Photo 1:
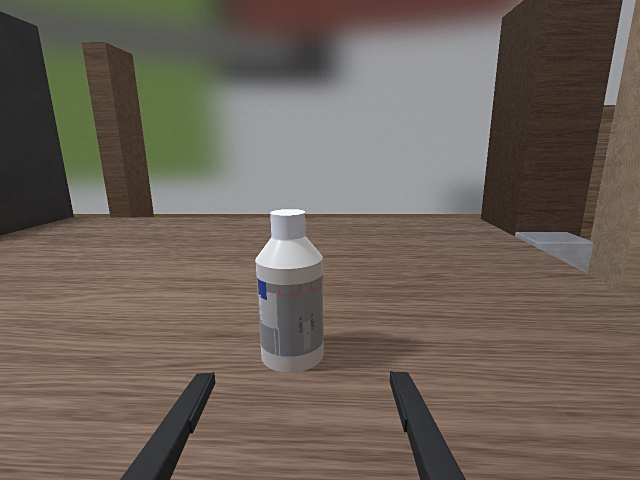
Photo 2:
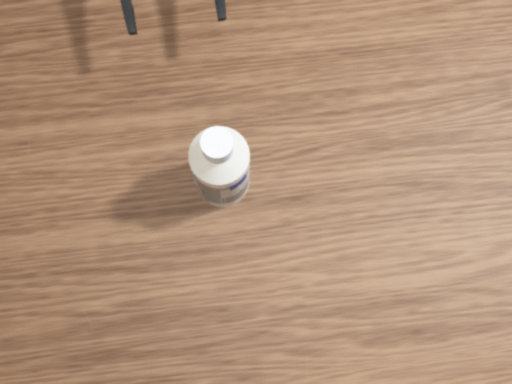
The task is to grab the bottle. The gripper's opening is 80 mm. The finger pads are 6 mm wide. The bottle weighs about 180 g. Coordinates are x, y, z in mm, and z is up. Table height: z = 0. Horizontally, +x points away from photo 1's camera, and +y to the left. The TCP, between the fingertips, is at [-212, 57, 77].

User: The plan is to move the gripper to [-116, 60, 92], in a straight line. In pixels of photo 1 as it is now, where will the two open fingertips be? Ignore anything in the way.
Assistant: [248, 274] and [360, 273]

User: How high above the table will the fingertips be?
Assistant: 92 mm

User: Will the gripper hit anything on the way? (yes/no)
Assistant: no
